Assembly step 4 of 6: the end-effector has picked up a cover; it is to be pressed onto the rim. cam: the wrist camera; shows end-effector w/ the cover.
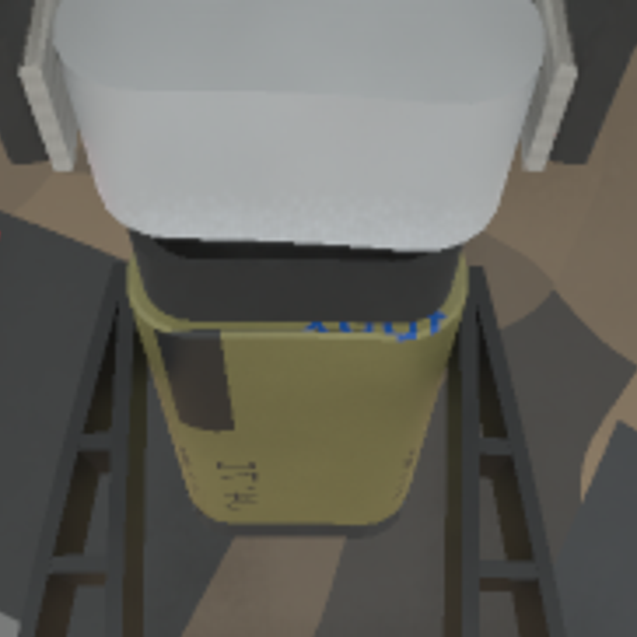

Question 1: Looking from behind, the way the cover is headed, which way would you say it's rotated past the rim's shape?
Clockwise.
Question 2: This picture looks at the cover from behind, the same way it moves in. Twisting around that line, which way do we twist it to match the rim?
Counterclockwise.
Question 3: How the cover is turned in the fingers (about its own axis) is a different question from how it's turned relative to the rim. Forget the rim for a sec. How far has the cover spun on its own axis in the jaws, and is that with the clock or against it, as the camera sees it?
4 degrees with the clock
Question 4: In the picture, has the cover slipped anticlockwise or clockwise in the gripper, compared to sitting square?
clockwise
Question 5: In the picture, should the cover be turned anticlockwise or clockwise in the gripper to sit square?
anticlockwise
